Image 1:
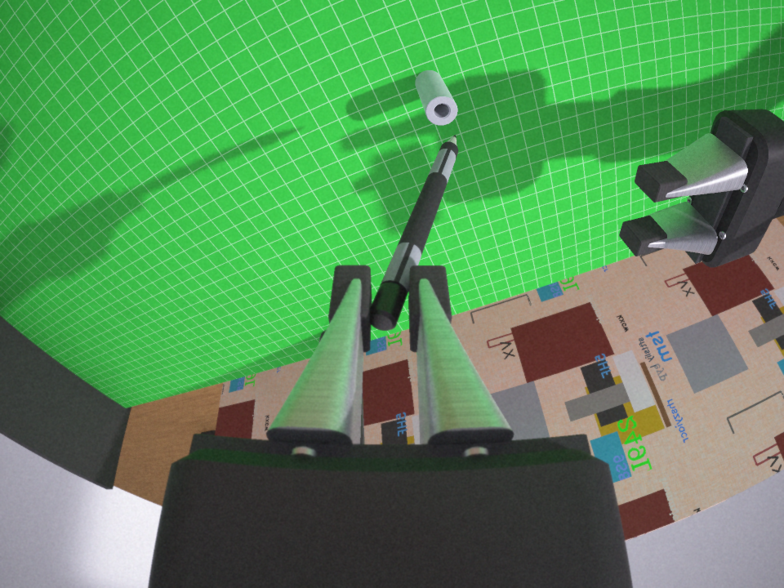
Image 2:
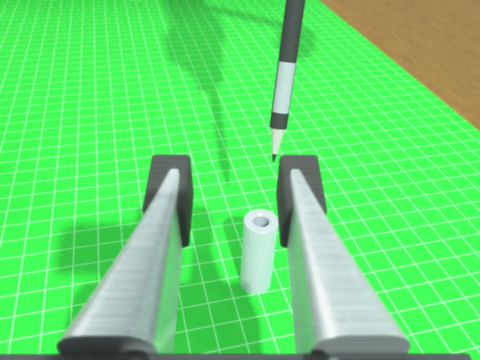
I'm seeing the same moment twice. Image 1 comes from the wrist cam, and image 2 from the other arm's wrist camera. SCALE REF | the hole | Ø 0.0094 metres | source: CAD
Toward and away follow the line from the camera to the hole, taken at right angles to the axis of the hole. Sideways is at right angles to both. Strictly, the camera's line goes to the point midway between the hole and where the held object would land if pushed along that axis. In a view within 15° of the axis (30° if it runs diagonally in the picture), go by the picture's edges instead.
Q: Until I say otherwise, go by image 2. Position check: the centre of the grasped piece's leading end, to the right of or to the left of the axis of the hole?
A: Right

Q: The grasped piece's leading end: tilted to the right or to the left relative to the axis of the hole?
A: Left

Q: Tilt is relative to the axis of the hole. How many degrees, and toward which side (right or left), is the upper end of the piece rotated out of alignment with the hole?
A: 2° to the right

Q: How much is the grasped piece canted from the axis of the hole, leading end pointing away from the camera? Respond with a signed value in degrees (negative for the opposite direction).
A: -20
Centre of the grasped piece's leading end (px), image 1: (455, 135)
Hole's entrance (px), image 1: (441, 111)
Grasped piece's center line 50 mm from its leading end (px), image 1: (437, 180)
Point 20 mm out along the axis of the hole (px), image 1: (447, 124)
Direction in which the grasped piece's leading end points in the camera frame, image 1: [0.27, -0.68, 0.68]
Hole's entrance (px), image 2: (261, 220)
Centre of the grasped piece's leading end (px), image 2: (273, 161)
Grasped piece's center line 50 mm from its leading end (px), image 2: (287, 62)
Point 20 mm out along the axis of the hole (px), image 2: (263, 193)
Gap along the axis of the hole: 41.9 mm
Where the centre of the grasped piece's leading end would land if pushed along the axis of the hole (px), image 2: (267, 220)
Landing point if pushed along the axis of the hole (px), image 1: (441, 106)

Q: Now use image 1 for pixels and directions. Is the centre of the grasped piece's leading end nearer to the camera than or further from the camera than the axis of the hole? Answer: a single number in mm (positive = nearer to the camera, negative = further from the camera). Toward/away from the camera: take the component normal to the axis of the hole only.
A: 3.2

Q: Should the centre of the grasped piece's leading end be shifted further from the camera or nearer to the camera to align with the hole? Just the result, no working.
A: Further
